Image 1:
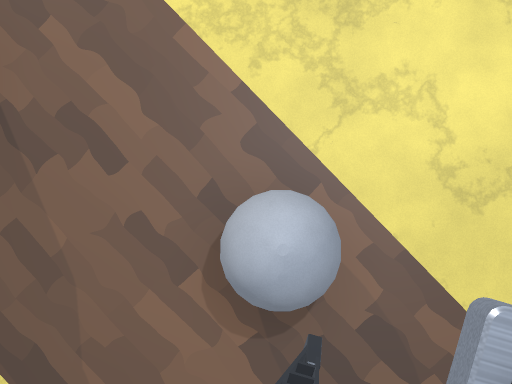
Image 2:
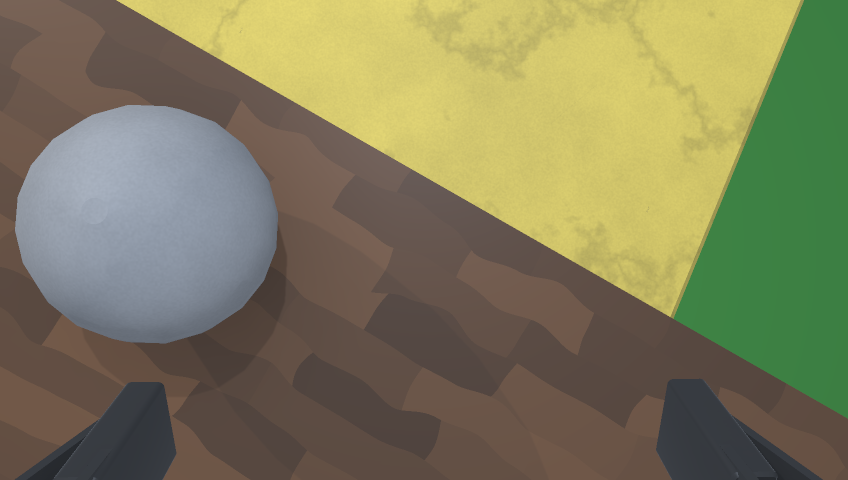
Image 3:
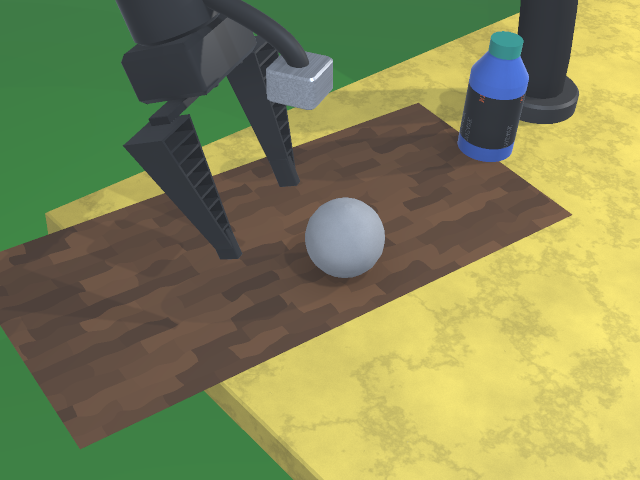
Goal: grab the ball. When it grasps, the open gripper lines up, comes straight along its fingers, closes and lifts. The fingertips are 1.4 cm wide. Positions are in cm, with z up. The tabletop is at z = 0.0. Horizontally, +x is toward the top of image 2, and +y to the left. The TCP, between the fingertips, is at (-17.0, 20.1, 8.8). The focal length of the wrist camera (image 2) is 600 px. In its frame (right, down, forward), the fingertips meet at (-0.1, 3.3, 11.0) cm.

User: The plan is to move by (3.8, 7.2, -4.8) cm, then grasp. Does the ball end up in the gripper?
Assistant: Yes.

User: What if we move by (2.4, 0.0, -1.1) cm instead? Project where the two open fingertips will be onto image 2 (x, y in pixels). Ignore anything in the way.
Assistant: (196, 285) and (636, 283)

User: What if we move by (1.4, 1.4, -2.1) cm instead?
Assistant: (149, 332) and (559, 330)

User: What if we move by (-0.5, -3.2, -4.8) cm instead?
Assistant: (366, 396) and (707, 394)

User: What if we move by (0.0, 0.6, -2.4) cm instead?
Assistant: (189, 394) and (593, 392)

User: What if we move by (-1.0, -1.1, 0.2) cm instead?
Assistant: (227, 478) and (728, 474)

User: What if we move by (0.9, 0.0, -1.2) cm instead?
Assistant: (196, 359) and (636, 356)

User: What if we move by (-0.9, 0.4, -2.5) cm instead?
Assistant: (196, 433) and (599, 430)

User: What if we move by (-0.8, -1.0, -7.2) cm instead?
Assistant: (302, 390) and (598, 388)
